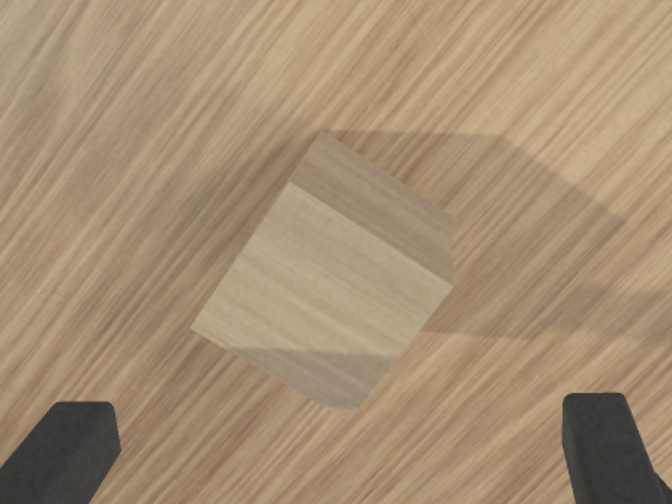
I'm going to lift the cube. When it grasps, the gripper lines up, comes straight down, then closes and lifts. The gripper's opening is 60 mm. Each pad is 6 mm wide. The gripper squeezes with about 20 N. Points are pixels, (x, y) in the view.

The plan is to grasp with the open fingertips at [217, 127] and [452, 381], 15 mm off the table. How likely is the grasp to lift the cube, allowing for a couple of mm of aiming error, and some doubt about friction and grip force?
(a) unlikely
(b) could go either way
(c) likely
c
